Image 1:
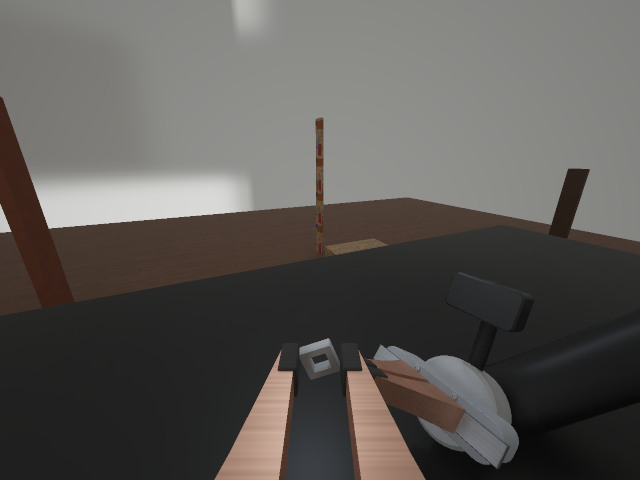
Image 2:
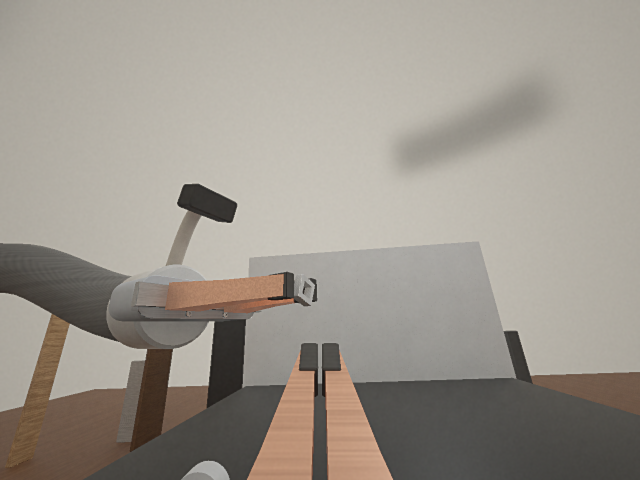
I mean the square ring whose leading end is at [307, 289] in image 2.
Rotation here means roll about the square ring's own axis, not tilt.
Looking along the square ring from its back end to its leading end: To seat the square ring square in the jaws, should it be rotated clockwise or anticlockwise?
Clockwise

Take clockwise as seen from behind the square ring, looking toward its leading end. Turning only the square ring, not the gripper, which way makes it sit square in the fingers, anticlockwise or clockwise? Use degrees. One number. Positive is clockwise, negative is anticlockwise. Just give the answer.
+21

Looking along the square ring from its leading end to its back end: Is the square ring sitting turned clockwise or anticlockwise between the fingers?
Clockwise

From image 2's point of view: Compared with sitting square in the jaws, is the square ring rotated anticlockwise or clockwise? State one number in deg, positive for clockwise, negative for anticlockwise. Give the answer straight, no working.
+21
